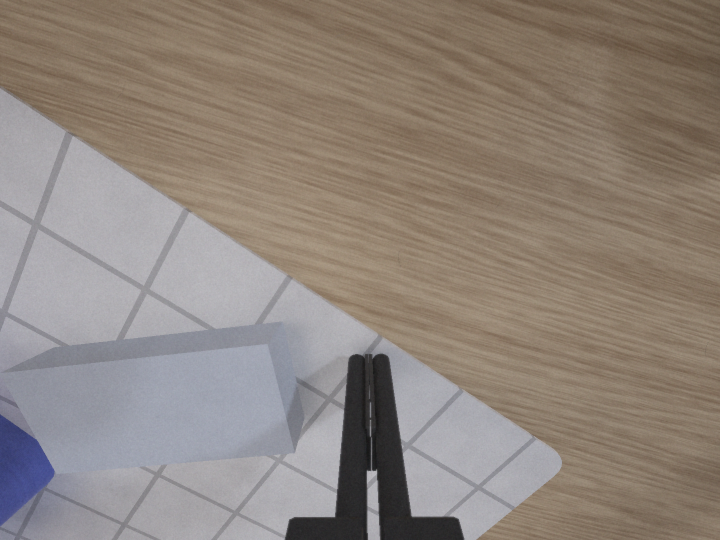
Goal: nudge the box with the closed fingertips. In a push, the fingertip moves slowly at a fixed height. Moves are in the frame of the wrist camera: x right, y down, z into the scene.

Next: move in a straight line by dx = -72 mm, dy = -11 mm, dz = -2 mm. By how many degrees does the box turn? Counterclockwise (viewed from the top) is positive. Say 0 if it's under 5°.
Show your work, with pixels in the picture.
The push goes from (369, 371) to (226, 350).
In the picture, it goes mostly left.
The center of mass is at (169, 398). Projected to the push's height, it's at (175, 391).
The push's line passes above the center of mass.
Pushing left, above the center of mass, turns it counterclockwise.
Answer: 11

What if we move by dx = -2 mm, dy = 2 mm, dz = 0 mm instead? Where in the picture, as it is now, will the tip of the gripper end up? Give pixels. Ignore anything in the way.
(365, 376)
